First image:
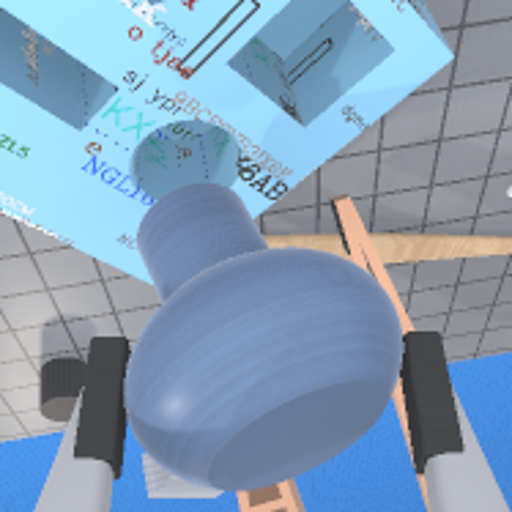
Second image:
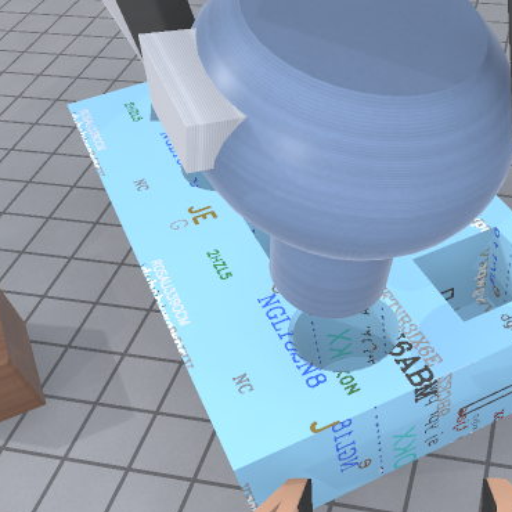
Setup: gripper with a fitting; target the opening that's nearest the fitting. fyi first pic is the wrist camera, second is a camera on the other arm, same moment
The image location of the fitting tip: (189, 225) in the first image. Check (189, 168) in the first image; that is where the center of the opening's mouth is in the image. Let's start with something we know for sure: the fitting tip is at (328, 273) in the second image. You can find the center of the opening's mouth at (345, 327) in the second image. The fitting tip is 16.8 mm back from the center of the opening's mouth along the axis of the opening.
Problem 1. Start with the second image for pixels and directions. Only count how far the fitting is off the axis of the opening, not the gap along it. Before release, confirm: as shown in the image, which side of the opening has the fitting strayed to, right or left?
Left

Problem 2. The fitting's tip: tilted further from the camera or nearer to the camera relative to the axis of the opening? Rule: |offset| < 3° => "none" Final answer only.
Further

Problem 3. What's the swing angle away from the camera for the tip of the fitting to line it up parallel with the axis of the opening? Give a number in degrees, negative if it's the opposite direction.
-8.0

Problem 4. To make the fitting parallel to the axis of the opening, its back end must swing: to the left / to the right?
Left

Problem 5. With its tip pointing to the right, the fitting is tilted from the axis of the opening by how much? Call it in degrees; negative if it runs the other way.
-11.9

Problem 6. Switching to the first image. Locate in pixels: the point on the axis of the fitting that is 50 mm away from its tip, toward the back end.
(288, 417)

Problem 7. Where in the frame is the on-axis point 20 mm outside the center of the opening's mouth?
(199, 232)

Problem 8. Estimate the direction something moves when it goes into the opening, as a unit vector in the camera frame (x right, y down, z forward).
[-0.16, -0.81, 0.56]

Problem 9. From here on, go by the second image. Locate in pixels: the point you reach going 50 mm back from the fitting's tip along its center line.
(362, 47)

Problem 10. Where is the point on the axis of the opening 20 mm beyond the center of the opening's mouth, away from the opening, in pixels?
(335, 261)

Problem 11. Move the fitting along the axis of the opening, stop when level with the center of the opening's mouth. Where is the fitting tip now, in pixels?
(337, 328)

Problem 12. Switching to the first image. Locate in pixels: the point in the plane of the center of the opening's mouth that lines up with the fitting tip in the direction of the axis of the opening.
(181, 172)
